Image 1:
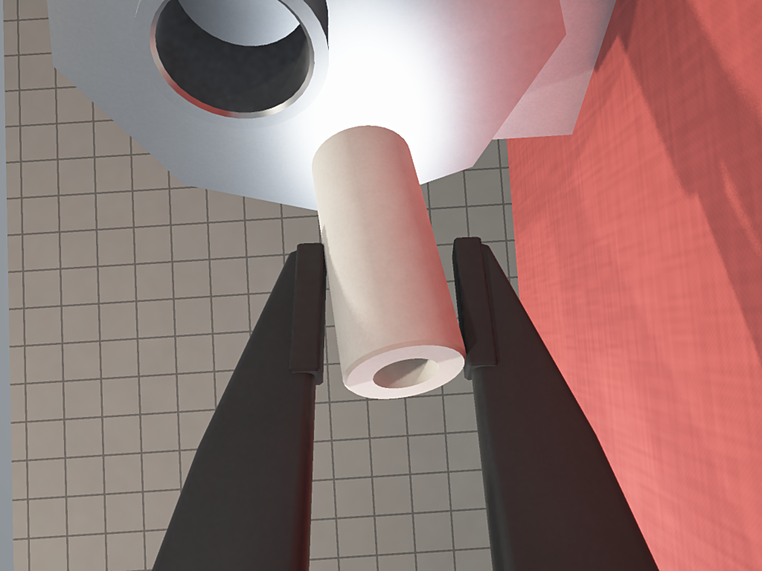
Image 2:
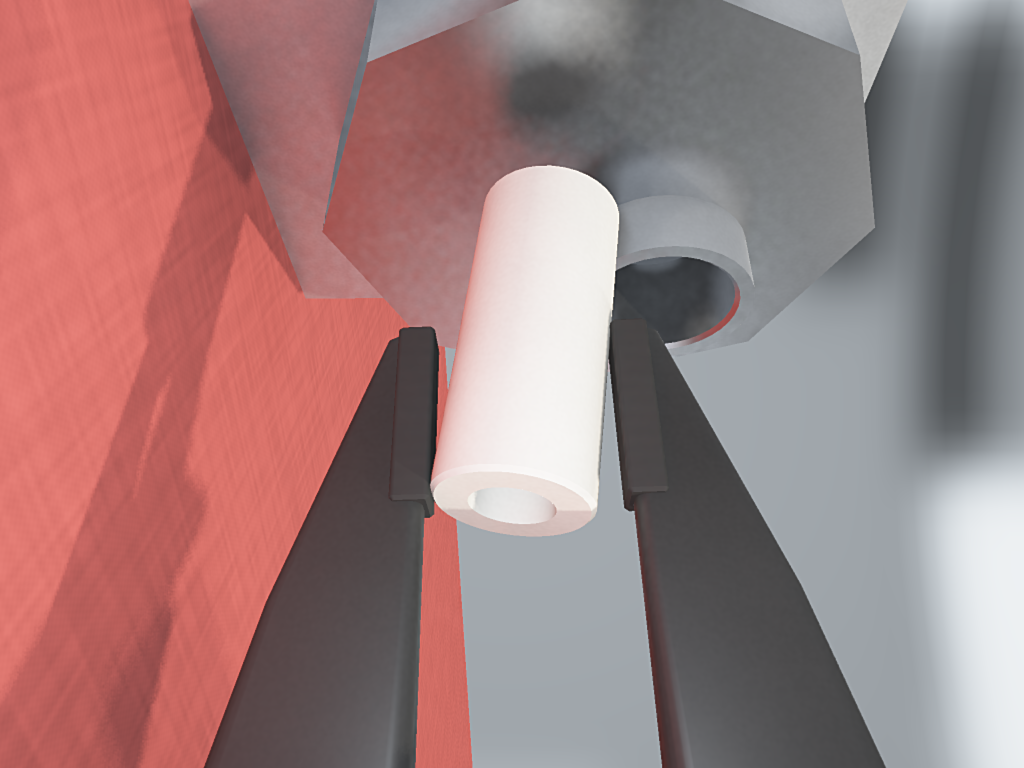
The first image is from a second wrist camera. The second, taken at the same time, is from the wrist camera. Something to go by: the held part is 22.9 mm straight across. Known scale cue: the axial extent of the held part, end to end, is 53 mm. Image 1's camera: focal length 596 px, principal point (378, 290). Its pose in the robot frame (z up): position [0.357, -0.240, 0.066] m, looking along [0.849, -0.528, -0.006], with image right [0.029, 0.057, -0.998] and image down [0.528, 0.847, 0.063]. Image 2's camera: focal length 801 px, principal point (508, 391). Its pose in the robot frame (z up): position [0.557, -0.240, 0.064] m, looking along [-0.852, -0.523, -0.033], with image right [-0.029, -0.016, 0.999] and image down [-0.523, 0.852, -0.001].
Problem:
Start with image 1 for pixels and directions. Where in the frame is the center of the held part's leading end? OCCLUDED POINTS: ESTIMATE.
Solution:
(361, 164)

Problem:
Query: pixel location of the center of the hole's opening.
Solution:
(234, 56)

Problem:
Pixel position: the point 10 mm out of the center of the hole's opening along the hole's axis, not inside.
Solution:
(230, 92)

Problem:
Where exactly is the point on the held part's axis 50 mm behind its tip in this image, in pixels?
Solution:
(403, 359)

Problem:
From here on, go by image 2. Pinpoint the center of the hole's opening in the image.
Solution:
(661, 306)

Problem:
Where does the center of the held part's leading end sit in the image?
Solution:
(550, 217)

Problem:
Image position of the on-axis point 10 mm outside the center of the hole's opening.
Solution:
(666, 348)

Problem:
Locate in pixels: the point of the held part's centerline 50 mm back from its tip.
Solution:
(514, 486)

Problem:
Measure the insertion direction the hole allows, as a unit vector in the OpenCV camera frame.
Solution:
[0.02, -0.85, 0.52]

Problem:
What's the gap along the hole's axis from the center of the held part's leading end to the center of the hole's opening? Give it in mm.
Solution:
2.5 mm

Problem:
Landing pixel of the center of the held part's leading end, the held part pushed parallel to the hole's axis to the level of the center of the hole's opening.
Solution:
(550, 206)

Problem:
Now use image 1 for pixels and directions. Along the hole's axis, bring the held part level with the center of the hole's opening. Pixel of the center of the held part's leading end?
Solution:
(361, 156)

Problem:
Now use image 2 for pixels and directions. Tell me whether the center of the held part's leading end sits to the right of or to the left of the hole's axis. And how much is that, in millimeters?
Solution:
left, 19.1 mm

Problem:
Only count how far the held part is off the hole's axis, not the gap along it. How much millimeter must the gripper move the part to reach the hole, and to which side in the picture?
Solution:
19.1 mm to the right

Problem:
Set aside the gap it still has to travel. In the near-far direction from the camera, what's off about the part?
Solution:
It's too near the camera.

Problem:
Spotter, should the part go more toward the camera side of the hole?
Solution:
No

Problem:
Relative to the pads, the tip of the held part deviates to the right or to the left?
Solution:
right

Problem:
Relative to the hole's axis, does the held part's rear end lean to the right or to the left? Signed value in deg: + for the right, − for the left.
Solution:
-6

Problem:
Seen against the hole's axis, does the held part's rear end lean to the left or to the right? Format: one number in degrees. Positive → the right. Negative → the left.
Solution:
-6

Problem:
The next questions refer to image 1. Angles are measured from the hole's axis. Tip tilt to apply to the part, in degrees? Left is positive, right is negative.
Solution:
-6°
